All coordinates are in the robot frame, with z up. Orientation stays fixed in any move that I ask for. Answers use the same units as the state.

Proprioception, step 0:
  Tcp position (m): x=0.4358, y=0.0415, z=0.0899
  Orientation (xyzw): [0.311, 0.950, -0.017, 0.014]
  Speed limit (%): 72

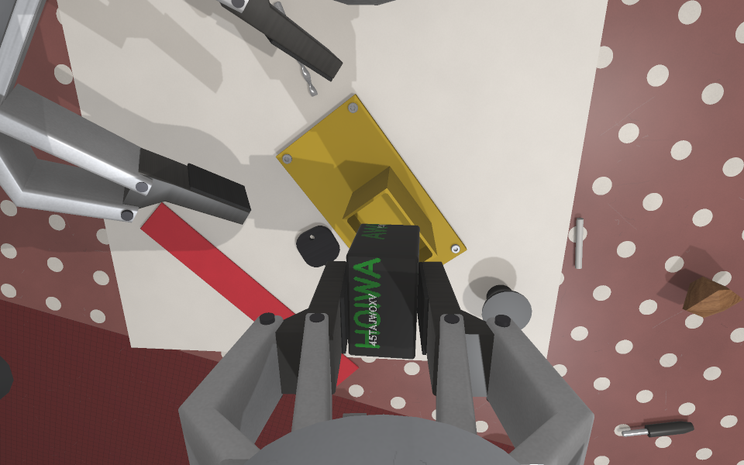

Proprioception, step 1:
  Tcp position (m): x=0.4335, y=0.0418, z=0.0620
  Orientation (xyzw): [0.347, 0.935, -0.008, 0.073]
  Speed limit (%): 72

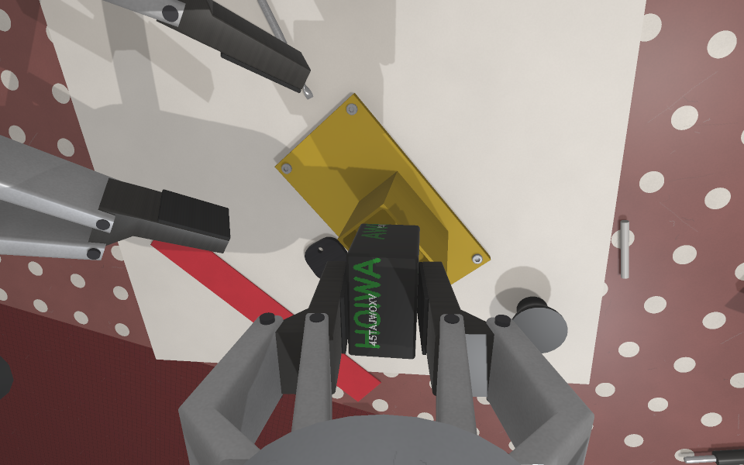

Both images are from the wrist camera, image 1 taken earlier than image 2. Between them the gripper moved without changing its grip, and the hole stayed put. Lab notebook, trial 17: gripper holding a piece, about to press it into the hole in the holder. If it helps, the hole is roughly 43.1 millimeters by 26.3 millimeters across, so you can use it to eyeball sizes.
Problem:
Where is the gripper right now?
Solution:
x=0.4335, y=0.0418, z=0.0620
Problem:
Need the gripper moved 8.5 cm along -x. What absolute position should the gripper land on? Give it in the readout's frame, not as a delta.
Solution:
x=0.3485, y=0.0418, z=0.0620
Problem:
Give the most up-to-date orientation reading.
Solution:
[0.347, 0.935, -0.008, 0.073]
